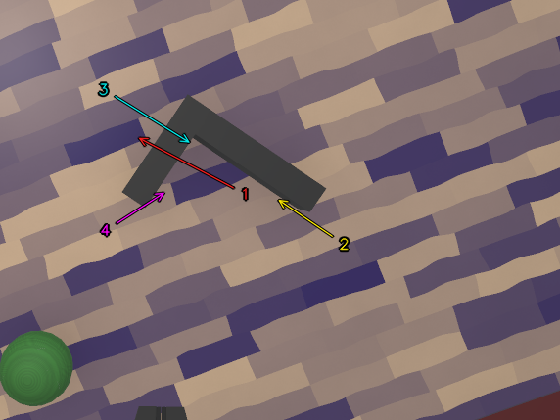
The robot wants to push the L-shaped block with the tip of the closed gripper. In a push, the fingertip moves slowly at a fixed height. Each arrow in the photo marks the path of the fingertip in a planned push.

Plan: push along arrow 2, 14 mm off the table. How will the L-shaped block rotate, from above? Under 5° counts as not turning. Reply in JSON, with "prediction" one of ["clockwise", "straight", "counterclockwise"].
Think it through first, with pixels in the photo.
The push goes from (332, 236) to (279, 200).
In the photo, it goes mostly left.
The center of mass is at (215, 157).
The push's line passes through the center of mass.
Pushing left, through the center of mass, slides it with almost no turn.
Answer: {"prediction": "straight"}
